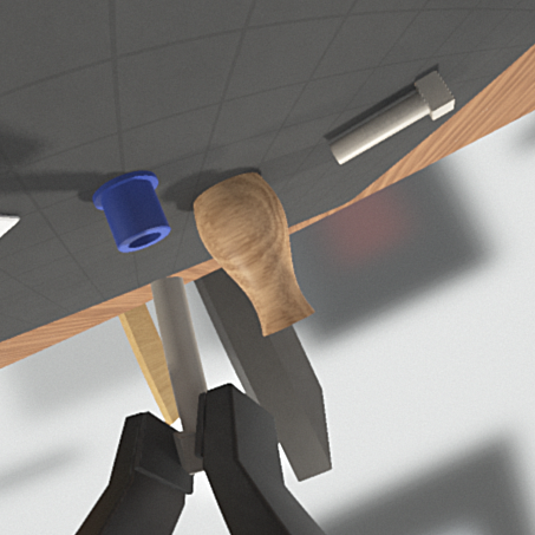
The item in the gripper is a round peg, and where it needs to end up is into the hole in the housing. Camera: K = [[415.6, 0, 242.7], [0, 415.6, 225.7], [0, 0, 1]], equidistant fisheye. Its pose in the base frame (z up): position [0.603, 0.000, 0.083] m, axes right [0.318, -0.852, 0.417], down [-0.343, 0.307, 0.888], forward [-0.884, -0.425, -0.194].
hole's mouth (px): (144, 240)
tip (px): (166, 281)
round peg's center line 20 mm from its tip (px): (181, 353)
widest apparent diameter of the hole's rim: 36 px
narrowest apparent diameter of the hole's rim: 9 px
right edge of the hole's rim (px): (161, 233)
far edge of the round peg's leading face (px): (167, 285)
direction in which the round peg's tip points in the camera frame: [-0.24, -0.92, 0.32]
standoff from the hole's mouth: 13.6 mm
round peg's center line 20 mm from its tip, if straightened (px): (196, 348)
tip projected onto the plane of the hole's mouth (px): (148, 237)

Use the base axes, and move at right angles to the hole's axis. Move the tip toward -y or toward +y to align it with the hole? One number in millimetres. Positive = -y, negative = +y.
-0.8

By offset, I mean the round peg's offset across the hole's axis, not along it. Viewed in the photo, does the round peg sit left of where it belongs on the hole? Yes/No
No

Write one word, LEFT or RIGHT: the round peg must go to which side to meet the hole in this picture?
LEFT

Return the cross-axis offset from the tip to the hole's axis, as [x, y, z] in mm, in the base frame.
[-2.2, 0.8, 0.0]

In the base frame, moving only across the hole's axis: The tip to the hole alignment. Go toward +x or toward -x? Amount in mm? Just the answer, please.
-x, 2.2 mm

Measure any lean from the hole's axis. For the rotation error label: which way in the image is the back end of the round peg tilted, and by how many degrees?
Left, 12°

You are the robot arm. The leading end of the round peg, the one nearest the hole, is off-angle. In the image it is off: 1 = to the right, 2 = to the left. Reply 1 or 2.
1

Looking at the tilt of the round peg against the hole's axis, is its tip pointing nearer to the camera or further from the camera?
further

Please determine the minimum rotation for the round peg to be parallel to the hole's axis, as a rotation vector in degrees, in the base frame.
[12, -3, 0]
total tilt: 13°
